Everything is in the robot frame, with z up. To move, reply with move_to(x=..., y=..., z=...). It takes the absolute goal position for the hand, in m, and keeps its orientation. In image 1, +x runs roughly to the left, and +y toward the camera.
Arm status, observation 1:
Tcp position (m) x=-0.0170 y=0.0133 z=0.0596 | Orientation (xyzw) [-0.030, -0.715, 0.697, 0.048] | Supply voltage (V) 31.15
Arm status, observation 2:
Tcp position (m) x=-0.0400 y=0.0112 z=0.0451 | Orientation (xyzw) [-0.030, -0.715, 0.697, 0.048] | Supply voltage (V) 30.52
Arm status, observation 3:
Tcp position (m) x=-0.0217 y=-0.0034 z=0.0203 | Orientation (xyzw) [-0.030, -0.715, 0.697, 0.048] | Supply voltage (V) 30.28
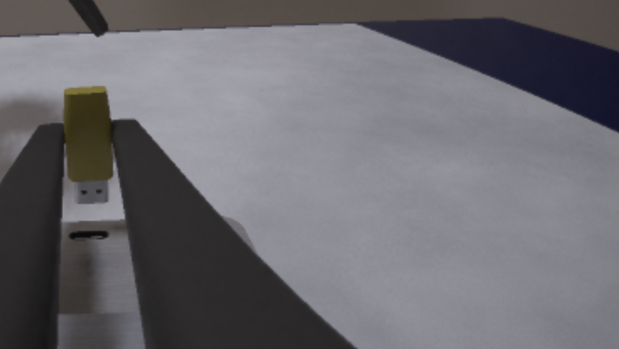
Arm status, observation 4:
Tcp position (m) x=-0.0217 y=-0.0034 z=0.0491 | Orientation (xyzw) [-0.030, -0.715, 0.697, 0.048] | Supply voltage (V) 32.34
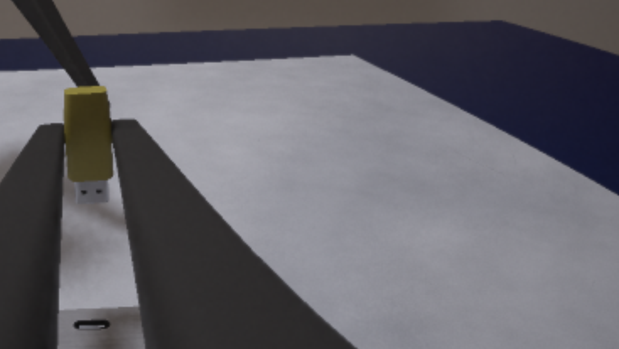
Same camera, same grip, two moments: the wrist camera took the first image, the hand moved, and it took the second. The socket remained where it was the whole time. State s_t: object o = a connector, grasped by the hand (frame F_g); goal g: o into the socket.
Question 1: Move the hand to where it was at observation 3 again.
move_to(x=-0.0217, y=-0.0034, z=0.0203)

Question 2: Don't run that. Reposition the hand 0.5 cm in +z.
move_to(x=-0.0217, y=-0.0034, z=0.0541)

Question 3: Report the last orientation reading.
[-0.030, -0.715, 0.697, 0.048]
